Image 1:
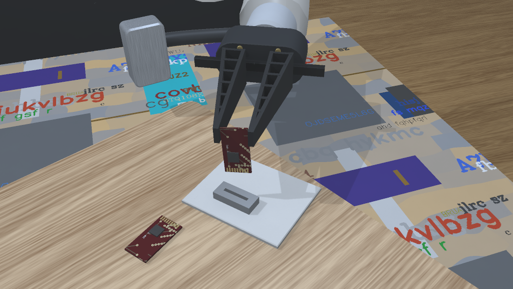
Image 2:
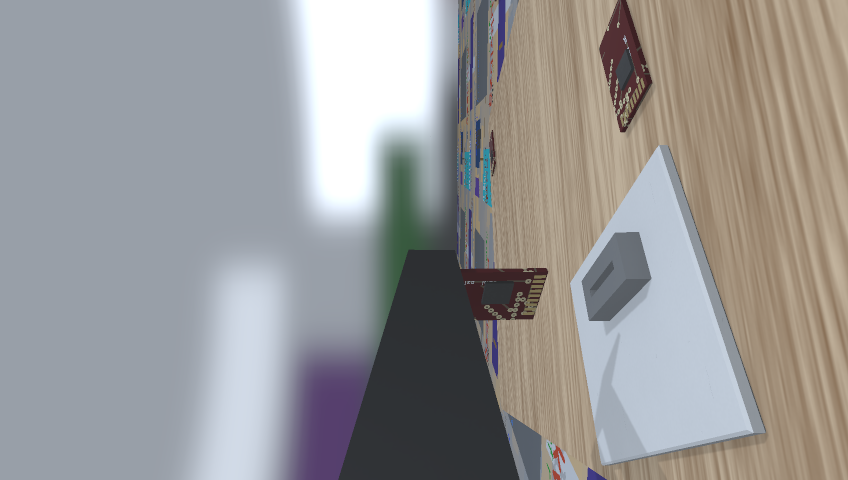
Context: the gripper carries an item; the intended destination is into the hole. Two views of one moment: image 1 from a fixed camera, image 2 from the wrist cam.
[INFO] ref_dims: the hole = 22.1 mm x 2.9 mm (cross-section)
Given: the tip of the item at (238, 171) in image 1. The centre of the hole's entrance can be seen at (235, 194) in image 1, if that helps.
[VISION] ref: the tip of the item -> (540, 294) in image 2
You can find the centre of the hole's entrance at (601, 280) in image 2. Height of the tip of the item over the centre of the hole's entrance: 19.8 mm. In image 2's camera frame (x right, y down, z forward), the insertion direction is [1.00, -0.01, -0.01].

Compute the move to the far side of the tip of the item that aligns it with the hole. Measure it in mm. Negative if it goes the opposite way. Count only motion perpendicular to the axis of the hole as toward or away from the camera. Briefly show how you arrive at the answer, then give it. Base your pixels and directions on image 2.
Image 2: tip at (540, 294), hole at (601, 280)
Image 1: tip at (238, 171), hole at (235, 194)
Let g be the gap along the axis, d the offset away from image 2's camera, and s the offset downward in image 2
s ≈ 4.4 mm
In image 2 it looks 17.9 mm out along the axis: 0.94 g + 0.35 d - 0.01 s = 17.9
In image 1 it looks 16.9 mm out along the axis: 0.71 g - 0.6 d + 0.35 s = 16.9
Solving: g = 19.9 mm, d = -2.1 mm
Final answer: 2.1

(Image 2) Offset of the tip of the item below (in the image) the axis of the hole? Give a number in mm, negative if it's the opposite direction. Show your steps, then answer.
Tip at (540, 294), hole at (601, 280)
Gap along the axis ≈ 19.8 mm
Pushed straight in, it lands at (604, 294)
Its miss has a component of 14.2 px toward the bottom of the picture
Scale that way ≈ 3.22 px/mm
Offset = 14.2 / 3.22 = 4.4 mm
Final answer: 4.4

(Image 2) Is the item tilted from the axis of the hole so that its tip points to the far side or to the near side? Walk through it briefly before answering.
If it were straight, the item would be seen about 76° from end-on
It's seen about 70° from end-on
Its back end leans 76 - 70 = 6° to the near side, so its tip points to the far side
Final answer: far side

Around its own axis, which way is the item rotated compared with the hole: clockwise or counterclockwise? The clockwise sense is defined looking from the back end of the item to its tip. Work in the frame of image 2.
counterclockwise

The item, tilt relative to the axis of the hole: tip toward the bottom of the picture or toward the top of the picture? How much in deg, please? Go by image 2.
0 degrees
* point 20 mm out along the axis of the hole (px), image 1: (235, 175)
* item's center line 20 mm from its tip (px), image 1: (236, 150)
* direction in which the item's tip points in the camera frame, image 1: [0.07, 0.84, 0.54]
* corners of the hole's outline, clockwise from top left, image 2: (612, 260), (614, 268), (591, 297), (589, 289)
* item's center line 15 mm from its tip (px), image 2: (492, 295)
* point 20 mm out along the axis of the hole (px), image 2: (537, 280)
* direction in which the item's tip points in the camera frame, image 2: [0.99, 0.00, 0.11]
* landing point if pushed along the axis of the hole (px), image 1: (239, 190)

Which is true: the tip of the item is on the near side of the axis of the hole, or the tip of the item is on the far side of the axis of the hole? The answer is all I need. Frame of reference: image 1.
far side

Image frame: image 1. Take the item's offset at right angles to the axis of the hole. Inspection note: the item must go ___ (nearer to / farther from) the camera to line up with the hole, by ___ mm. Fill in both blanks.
Nearer to, 4.0 mm

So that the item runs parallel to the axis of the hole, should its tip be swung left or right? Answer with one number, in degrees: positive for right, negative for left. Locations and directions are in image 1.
-3
